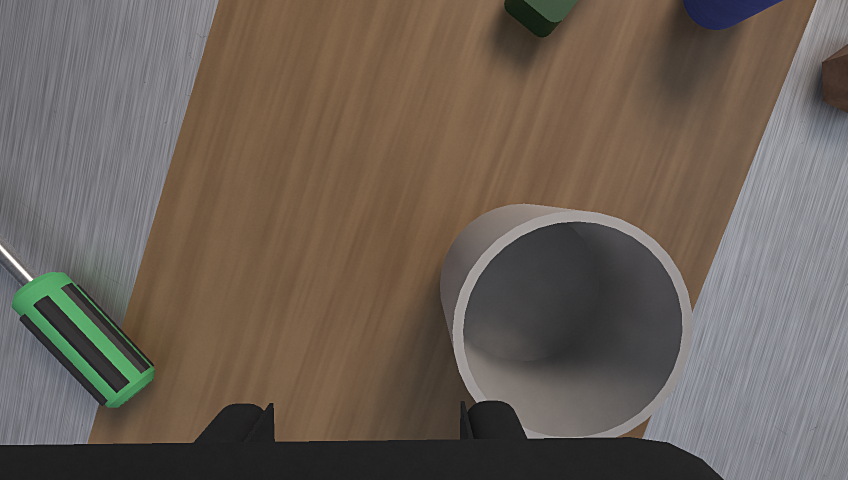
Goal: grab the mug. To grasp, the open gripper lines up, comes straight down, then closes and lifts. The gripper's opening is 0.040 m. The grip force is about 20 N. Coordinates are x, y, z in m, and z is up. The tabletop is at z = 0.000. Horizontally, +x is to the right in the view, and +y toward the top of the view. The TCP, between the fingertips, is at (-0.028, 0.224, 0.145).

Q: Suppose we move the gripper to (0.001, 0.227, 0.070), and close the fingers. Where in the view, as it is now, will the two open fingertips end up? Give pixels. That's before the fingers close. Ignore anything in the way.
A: (412, 320) and (523, 320)

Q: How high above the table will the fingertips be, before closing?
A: 0.070 m

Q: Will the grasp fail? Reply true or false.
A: false
